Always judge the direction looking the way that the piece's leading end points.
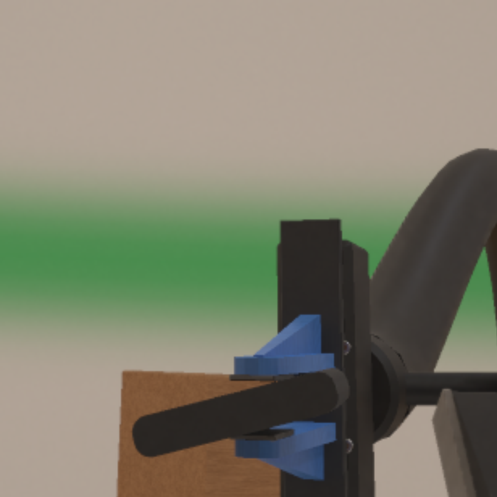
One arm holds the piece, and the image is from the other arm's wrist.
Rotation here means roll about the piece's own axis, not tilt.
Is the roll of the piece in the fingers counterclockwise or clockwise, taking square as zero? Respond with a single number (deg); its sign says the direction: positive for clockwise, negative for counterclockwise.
+15
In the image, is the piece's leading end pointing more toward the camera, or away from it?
Toward
